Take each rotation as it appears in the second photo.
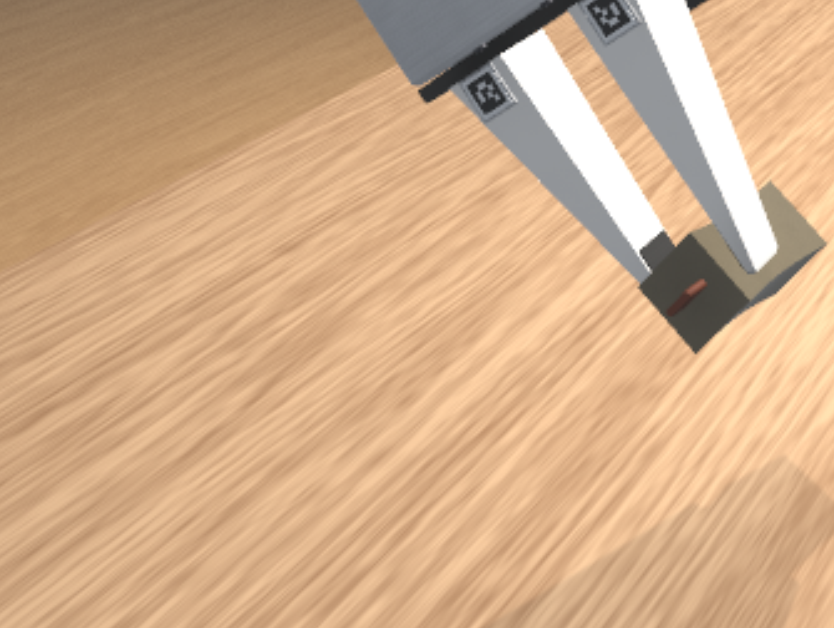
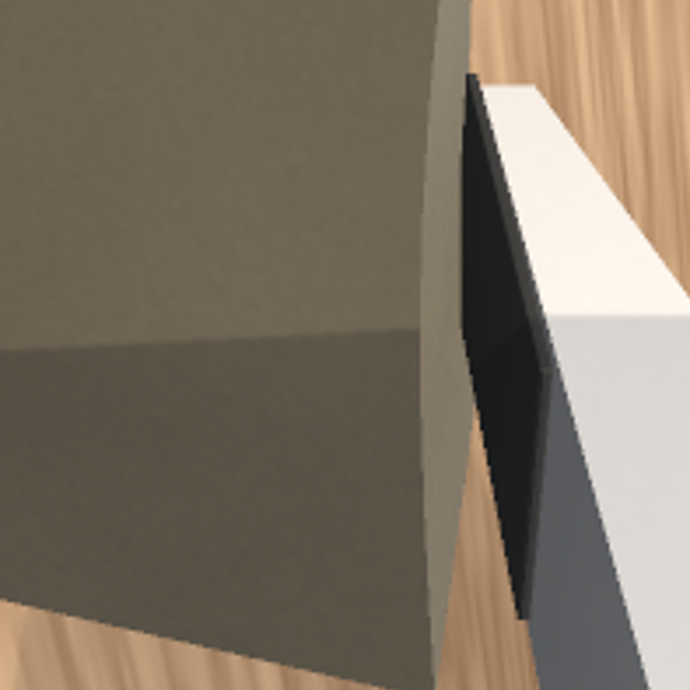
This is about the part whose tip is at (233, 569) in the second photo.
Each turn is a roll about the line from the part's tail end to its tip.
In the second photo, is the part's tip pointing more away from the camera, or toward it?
away
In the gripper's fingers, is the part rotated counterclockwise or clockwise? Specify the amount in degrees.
15 degrees clockwise
